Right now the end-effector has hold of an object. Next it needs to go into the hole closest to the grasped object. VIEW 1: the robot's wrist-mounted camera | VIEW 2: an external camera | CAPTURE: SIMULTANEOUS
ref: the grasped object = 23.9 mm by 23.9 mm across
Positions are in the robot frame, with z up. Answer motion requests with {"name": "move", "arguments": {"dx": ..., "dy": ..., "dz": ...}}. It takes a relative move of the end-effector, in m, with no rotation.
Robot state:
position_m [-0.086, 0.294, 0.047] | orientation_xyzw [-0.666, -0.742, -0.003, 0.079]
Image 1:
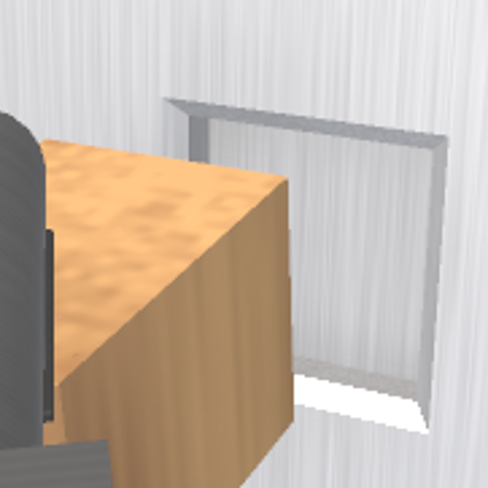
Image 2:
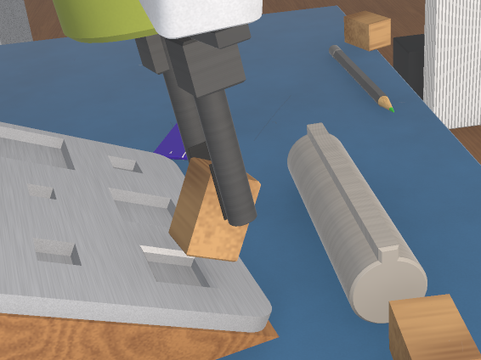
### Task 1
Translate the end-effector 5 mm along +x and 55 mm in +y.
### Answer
{"name": "move", "arguments": {"dx": 0.005, "dy": 0.055, "dz": 0.000}}
